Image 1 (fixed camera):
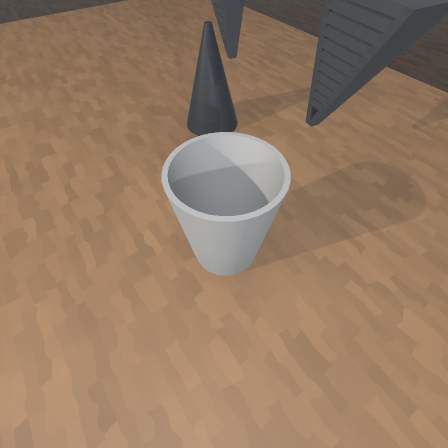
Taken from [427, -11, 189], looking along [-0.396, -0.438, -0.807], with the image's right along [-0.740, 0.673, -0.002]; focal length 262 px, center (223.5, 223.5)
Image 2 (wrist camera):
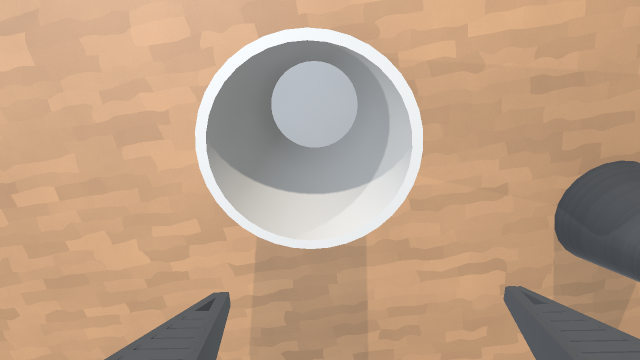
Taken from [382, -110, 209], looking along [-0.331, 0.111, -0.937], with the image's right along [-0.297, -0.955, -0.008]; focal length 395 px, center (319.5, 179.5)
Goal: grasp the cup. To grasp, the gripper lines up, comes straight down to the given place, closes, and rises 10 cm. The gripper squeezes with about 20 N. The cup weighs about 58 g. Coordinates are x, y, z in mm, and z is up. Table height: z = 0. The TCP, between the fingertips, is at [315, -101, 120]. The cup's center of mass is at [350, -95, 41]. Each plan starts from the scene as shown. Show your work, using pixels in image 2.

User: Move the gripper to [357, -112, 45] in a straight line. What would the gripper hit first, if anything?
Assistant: Path of the gripper's tip: [366, 295] to [345, 92]
Height above the table: 120 mm to 45 mm
After 51 mm, a finger hits the cup at [215, 179].
Answer: The cup

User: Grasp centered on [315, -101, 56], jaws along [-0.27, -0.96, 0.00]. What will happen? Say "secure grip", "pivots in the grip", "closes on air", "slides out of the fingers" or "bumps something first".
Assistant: Open fingertips: [263, 203] and [438, 199]
Their height above the table: 56 mm
Way in: a finger hits the cup at [250, 231].
Answer: bumps something first
